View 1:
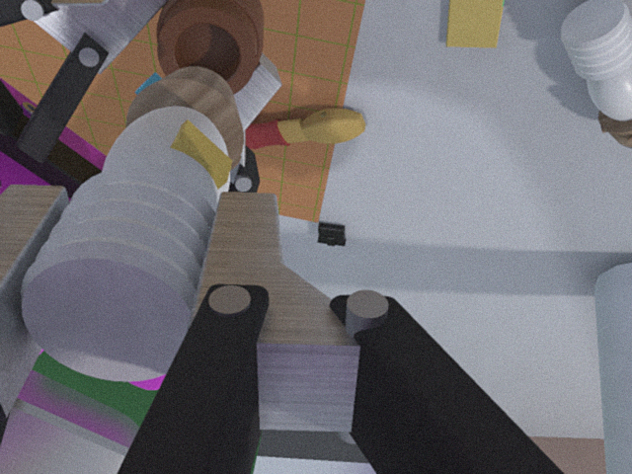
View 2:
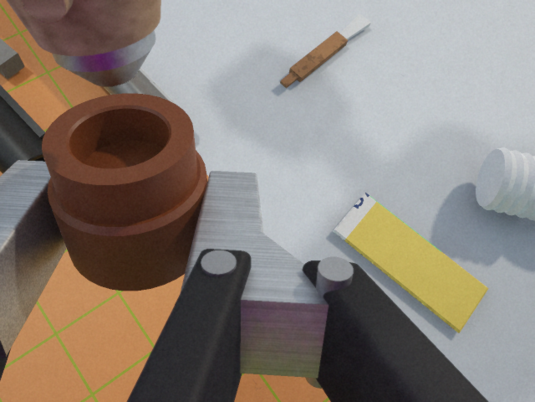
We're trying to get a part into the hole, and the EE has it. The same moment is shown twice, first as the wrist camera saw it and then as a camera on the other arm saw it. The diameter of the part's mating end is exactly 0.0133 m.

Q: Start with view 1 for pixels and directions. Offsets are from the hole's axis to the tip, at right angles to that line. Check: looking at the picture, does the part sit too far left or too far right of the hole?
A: Too far right

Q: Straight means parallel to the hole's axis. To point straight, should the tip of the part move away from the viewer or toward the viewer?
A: toward

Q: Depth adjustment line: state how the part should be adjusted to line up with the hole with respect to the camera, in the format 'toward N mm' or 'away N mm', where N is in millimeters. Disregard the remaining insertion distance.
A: toward 2.3 mm

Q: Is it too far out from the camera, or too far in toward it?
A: Too far out from the camera, 2.3 mm.

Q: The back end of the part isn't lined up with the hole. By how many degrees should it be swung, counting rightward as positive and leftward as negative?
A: +4°

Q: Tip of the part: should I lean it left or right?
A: Left.
